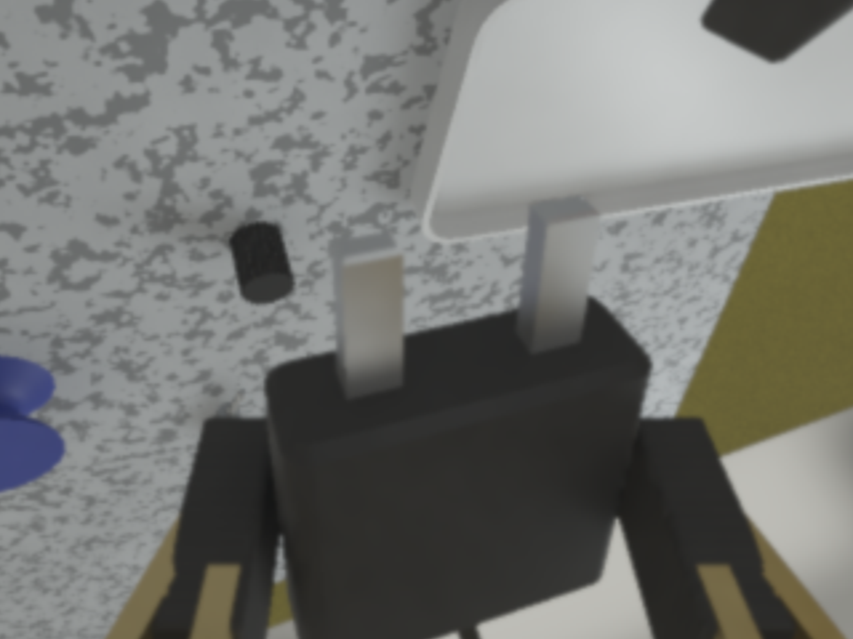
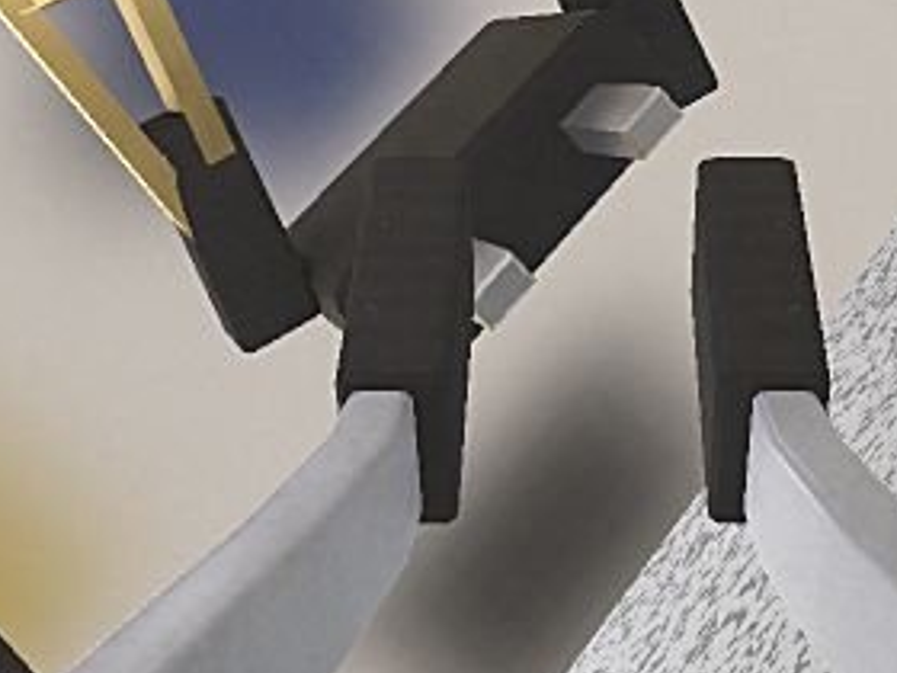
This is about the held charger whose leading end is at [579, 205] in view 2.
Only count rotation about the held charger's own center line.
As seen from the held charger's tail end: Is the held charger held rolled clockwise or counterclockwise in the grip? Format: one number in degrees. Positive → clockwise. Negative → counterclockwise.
18
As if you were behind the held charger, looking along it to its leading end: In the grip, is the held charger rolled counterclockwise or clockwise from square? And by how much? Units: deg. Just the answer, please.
Clockwise, 18°
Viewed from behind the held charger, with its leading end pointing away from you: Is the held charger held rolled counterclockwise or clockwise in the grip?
Clockwise
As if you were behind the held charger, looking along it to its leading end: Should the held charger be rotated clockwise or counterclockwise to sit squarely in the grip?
Counterclockwise
